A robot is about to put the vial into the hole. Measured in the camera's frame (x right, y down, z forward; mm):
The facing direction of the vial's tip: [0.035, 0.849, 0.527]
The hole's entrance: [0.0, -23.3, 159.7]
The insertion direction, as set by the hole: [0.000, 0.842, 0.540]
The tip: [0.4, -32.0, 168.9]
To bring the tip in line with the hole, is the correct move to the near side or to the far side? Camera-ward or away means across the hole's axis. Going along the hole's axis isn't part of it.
near side
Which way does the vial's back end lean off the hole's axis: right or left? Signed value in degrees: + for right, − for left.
-2
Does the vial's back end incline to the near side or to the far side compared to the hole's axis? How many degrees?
far side, 1°
